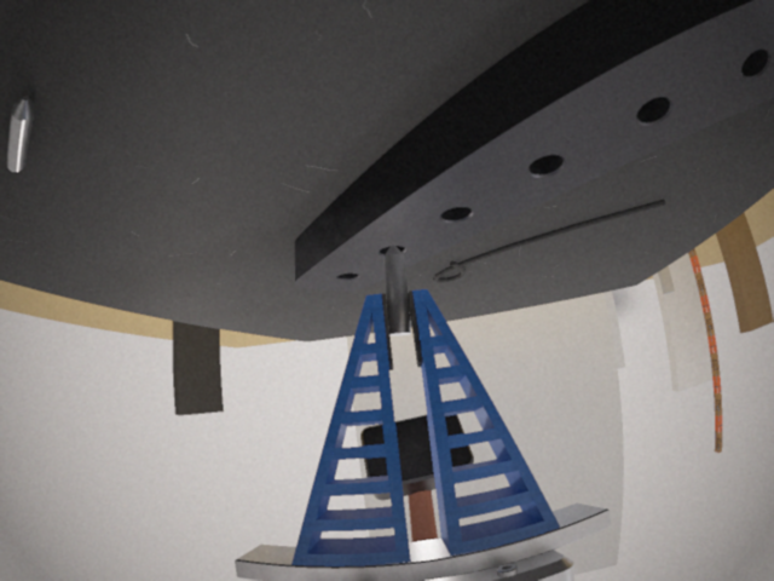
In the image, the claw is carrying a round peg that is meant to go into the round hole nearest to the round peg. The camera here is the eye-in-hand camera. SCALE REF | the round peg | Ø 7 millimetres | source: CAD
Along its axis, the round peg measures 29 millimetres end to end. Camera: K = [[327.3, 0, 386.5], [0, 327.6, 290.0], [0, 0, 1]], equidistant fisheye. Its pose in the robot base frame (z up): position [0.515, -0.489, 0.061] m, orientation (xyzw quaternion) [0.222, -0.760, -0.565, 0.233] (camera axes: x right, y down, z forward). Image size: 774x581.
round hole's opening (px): x=392, y=251
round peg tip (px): x=393, y=246
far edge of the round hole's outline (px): x=392, y=255
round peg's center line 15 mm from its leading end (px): x=396, y=289
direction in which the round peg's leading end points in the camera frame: [-0.07, -0.97, 0.25]
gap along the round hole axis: 1.1 mm
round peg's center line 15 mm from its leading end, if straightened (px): x=398, y=289
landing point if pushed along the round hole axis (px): x=392, y=243

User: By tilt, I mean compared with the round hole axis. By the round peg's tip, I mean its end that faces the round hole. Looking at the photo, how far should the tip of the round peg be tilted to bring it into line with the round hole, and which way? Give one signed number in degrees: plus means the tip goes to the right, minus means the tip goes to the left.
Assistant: -2°

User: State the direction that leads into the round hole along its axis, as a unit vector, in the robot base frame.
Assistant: [0.00, 0.00, -1.00]

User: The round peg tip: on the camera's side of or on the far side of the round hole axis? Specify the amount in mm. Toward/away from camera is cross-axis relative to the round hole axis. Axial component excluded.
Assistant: 7.5 mm to the camera's side

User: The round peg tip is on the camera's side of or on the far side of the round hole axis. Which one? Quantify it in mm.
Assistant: 7.5 mm to the camera's side

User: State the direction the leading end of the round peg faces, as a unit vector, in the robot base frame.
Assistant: [-0.03, -0.02, -1.00]

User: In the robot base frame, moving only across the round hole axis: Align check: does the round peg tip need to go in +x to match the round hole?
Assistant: no

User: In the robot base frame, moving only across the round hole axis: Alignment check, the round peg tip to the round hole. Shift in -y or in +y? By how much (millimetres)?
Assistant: 6.0 mm +y
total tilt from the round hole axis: 2°
